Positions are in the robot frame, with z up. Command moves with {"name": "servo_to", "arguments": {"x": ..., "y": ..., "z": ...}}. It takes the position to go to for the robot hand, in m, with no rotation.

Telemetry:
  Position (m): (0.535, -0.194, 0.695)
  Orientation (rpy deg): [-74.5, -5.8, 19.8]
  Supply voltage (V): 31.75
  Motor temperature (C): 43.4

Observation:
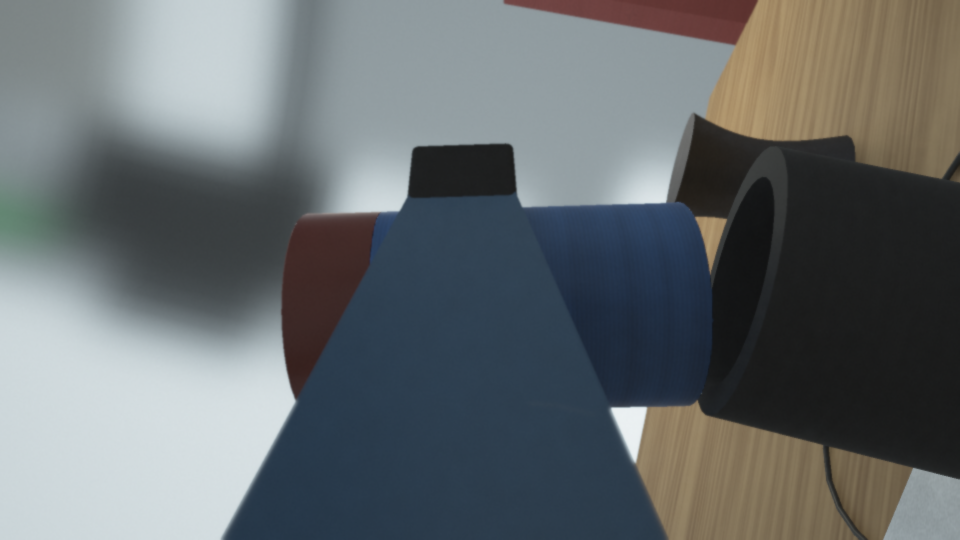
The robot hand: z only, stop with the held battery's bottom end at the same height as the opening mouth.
{"name": "servo_to", "arguments": {"x": 0.535, "y": -0.194, "z": 0.688}}
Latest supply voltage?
31.75 V
